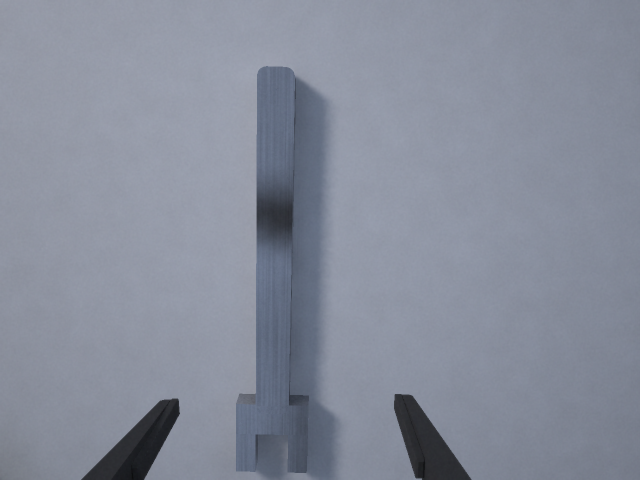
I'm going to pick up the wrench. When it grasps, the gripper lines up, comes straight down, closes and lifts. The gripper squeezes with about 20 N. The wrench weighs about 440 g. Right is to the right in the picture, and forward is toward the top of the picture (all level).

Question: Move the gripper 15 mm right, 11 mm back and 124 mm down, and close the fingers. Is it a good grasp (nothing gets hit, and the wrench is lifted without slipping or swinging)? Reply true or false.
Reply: false
